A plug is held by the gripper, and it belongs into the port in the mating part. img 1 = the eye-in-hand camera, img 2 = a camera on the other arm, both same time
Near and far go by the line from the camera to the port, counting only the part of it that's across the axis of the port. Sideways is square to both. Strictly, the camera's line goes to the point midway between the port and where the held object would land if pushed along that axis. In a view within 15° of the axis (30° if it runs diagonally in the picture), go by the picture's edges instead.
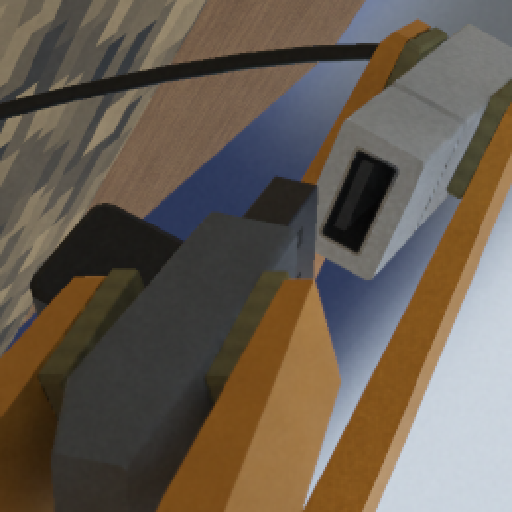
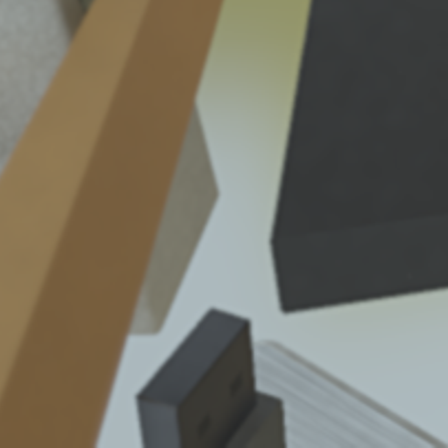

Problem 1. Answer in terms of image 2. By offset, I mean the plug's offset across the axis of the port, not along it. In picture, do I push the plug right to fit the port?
No
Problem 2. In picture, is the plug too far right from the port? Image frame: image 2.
Yes
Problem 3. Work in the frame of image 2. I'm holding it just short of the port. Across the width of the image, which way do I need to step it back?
To the left.
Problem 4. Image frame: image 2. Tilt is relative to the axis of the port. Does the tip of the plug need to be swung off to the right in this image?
No.
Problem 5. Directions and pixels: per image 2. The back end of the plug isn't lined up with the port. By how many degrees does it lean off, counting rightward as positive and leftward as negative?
-6°
